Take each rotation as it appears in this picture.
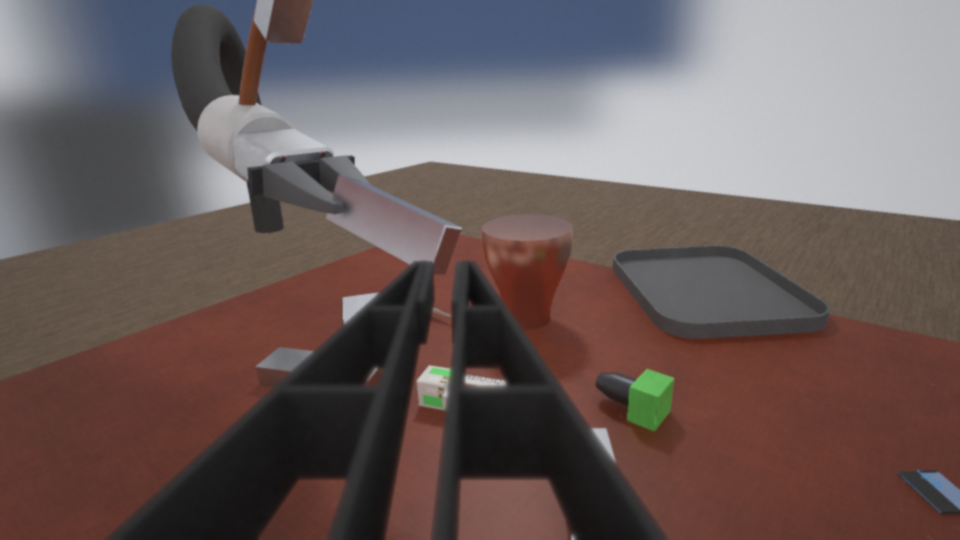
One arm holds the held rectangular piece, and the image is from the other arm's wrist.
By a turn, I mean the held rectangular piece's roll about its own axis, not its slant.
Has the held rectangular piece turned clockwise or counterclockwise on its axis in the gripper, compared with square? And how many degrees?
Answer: clockwise, 20°
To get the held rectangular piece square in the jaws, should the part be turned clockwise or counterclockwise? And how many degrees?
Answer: counterclockwise, 20°
